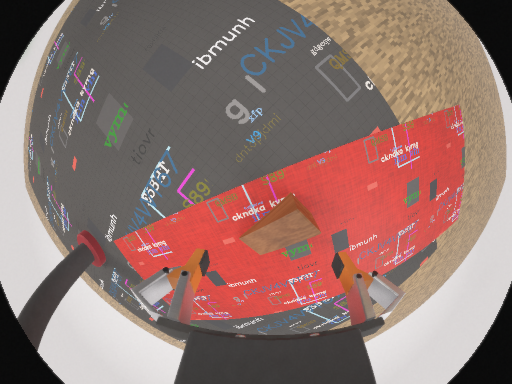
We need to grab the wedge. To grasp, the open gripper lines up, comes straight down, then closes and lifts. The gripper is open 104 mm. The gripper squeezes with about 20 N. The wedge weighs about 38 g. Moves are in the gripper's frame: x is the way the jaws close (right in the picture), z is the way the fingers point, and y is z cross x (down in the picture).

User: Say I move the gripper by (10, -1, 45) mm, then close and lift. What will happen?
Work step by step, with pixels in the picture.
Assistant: Open fingertips: (230, 227) and (328, 229)
Their height above the table: 19 mm
Way in: clear.
The fingers overlap it by 20 mm from their tips.
They meet a corner or a slope.
That's too steep for friction to hold.
Answer: It slips out of the fingers as they lift.

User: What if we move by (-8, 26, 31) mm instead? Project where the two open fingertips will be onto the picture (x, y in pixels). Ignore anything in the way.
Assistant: (212, 254) and (310, 258)

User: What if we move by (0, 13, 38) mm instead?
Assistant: (220, 241) and (318, 244)

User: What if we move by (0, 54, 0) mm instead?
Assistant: (217, 293) and (318, 295)
